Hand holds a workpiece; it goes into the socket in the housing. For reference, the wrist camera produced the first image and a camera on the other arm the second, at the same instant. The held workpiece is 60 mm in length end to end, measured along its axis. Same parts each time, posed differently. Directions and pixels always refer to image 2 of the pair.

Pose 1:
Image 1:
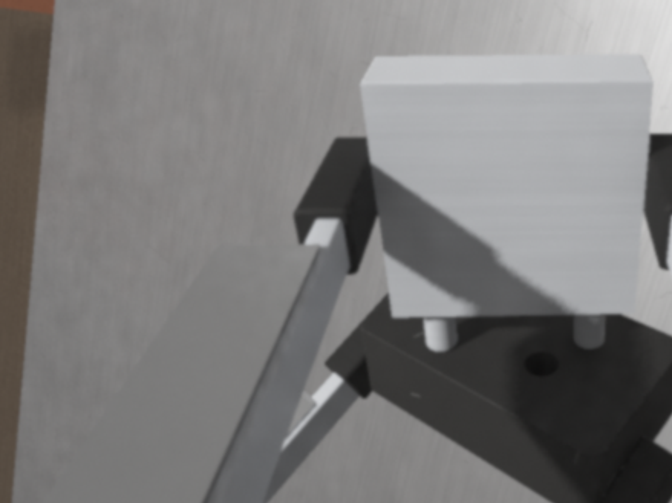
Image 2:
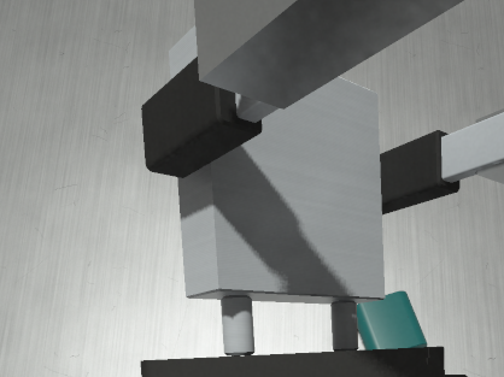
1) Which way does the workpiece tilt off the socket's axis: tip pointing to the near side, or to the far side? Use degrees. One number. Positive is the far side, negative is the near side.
0
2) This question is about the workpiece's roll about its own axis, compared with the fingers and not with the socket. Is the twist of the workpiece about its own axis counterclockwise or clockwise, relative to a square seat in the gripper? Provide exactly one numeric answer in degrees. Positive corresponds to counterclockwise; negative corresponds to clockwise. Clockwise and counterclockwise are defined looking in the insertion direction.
0
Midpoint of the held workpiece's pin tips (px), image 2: (297, 353)
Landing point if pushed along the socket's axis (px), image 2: (297, 353)

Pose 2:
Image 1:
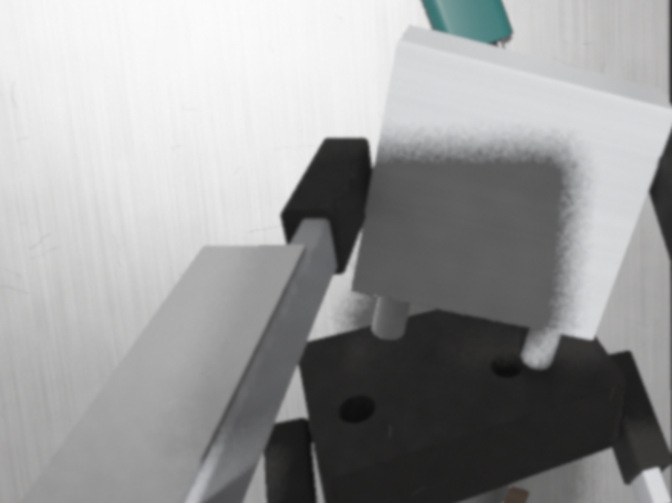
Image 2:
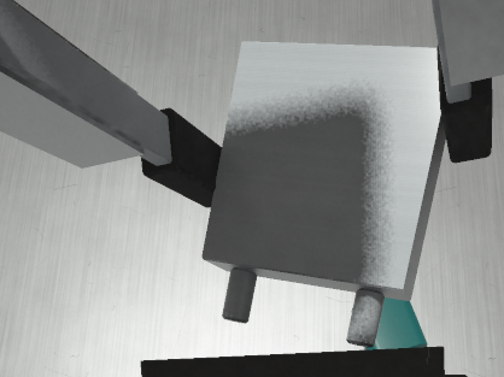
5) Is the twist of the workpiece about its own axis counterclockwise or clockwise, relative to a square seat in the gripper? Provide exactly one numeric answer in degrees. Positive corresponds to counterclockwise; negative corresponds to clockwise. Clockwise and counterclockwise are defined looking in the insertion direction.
1
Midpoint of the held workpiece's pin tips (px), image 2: (295, 332)
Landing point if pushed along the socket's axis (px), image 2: (296, 354)
